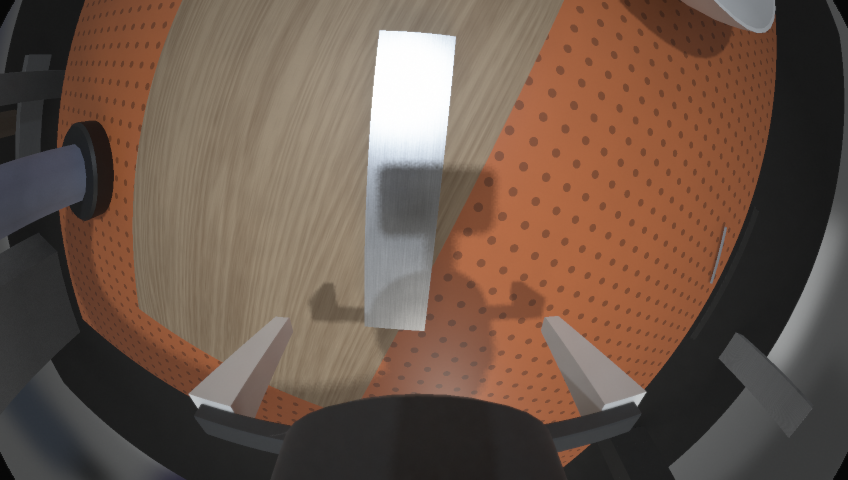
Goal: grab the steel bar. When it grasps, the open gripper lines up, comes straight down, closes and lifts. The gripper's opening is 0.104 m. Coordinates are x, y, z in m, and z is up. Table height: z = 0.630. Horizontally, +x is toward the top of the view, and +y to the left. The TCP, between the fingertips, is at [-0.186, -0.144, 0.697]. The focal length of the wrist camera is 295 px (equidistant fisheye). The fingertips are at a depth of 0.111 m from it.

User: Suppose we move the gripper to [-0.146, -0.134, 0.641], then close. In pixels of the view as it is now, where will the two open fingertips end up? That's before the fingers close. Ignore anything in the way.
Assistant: [302, 196] and [496, 195]

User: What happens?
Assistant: It's held firmly, and lifts cleanly.

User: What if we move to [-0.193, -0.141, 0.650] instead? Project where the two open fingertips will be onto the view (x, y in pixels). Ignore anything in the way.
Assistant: [318, 284] and [505, 284]

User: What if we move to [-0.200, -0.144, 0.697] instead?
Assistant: [298, 348] and [536, 347]
